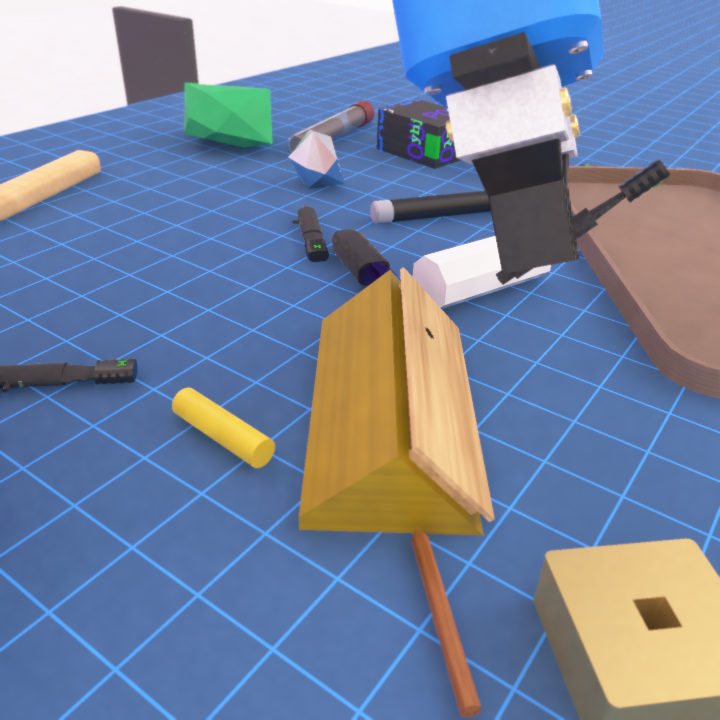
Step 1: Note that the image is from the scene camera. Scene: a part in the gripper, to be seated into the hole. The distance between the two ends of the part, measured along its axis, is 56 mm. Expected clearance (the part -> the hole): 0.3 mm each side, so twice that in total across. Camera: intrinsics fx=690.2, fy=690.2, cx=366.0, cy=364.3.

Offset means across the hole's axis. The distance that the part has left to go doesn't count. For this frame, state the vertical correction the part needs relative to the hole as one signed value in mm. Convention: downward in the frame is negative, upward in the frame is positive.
-2 mm
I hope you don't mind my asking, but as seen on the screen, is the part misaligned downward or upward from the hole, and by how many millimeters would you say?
Upward, 2 mm
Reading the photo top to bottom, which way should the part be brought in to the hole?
Toward the bottom
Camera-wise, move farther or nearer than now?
Farther
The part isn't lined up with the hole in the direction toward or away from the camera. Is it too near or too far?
Too near
